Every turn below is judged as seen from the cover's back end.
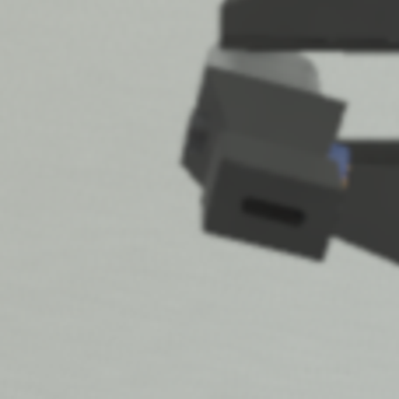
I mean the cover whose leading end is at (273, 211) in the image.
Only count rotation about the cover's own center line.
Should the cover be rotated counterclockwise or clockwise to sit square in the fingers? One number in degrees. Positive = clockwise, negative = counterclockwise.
14
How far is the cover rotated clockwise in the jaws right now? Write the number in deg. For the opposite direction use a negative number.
-14
